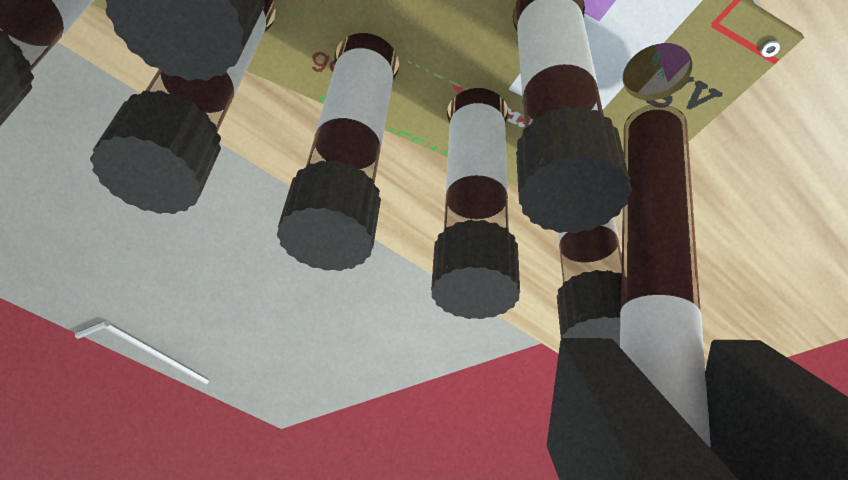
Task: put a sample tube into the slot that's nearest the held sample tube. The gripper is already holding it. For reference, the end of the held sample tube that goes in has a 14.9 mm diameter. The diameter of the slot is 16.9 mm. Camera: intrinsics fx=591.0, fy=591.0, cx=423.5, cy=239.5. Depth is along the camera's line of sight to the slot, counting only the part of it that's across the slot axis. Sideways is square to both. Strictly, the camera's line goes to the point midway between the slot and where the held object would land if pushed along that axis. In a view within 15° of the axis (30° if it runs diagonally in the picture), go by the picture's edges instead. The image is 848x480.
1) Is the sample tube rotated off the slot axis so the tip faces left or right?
right
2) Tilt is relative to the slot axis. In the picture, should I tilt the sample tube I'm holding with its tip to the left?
Yes
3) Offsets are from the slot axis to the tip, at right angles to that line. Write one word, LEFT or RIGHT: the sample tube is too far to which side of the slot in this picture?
LEFT
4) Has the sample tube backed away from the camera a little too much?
Yes
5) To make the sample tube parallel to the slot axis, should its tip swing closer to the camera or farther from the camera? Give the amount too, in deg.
1° farther
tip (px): x=654, y=124
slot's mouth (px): x=657, y=72
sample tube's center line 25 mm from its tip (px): x=656, y=200
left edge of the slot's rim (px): x=623, y=85
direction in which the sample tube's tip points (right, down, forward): [0.20, -0.80, 0.56]
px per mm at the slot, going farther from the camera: 3.2
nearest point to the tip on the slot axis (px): x=665, y=98
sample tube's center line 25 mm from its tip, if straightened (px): x=675, y=194
